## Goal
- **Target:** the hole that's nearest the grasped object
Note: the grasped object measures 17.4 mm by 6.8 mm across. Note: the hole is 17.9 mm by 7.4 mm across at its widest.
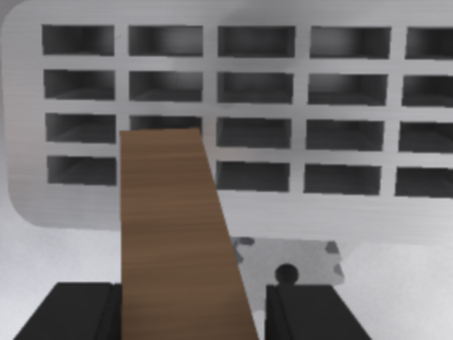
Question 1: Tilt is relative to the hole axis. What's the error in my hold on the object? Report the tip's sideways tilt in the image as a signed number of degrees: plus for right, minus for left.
-13°

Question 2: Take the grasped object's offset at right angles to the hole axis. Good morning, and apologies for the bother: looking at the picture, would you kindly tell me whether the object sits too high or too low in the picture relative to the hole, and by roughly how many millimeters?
Too low, by 0.6 mm

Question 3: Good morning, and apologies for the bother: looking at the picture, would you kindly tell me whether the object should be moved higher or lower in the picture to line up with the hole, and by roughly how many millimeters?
Higher, by 0.6 mm

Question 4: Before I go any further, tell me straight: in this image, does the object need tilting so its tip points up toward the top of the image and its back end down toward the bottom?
No

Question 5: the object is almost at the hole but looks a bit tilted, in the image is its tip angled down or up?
its tip is angled up.

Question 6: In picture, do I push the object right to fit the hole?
No

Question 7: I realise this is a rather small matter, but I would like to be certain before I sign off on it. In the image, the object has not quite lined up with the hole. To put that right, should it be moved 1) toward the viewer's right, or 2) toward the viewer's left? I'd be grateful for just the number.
2

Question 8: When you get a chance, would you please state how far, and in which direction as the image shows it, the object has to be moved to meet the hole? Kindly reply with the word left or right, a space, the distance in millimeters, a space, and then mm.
left 0.7 mm
